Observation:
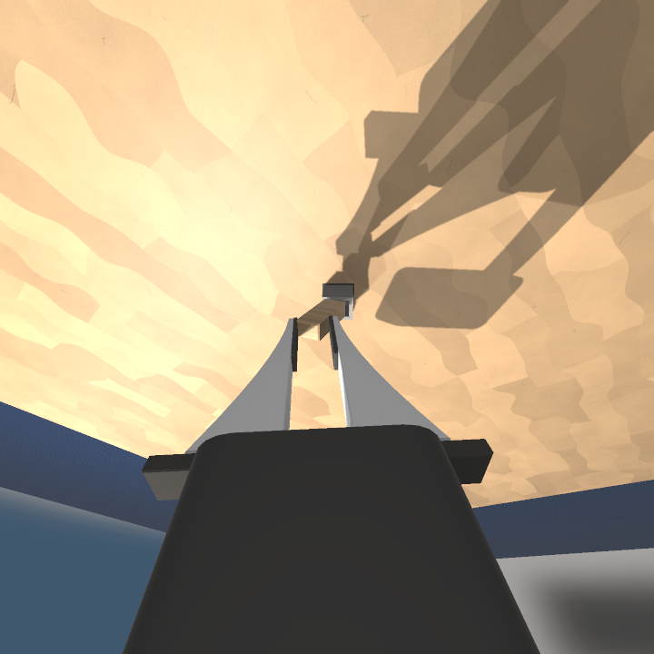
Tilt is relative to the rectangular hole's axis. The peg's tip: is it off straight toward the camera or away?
Away, by 3°.
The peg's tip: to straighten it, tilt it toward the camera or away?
Toward, by 3°.
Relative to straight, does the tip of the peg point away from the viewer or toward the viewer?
away
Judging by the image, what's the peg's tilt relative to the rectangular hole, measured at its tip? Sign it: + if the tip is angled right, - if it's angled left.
21°
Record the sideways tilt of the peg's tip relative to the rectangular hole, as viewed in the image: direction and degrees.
Right, 21°
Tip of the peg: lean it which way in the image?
Left
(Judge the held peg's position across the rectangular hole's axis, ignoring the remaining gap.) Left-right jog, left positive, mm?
-1 mm
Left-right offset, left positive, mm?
1 mm
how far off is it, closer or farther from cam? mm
closer, 3 mm
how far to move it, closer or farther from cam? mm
farther, 3 mm
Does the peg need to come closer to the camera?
No.
